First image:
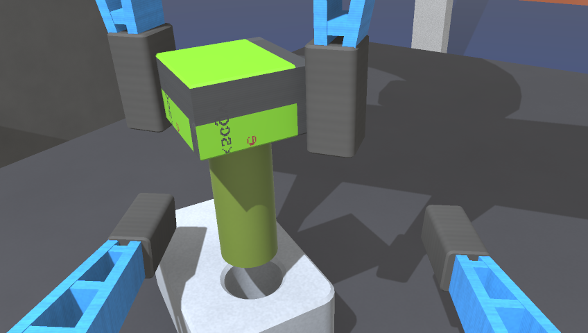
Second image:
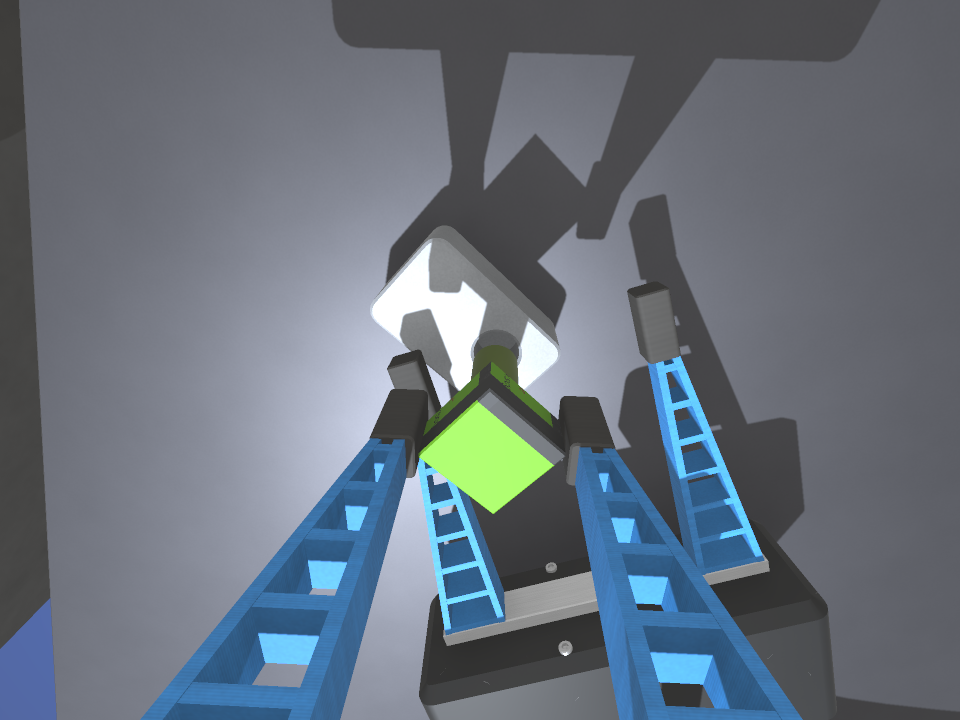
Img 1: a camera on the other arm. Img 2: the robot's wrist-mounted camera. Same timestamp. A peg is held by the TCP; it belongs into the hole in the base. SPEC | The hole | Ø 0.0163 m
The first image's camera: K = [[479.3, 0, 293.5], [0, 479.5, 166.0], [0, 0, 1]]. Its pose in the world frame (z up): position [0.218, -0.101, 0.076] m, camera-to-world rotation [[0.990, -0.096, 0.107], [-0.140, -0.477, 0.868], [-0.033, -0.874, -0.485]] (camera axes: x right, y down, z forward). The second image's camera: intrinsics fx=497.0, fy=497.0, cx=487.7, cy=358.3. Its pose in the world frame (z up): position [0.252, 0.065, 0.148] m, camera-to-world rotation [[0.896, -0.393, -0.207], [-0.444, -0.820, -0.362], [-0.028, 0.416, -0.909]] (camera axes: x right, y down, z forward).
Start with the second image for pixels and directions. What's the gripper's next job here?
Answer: It's lined up and straight, so push it straight in.
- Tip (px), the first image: (249, 248)
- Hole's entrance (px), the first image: (253, 275)
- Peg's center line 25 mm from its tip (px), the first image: (241, 166)
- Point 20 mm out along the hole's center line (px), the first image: (247, 215)
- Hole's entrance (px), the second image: (496, 353)
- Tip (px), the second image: (495, 365)
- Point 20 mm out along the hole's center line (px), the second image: (495, 379)
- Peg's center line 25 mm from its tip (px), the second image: (493, 401)
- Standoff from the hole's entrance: 9.3 mm
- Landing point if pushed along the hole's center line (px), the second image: (495, 354)
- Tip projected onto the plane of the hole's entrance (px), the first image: (252, 275)
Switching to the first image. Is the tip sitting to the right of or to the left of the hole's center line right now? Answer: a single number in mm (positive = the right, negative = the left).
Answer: -0.3
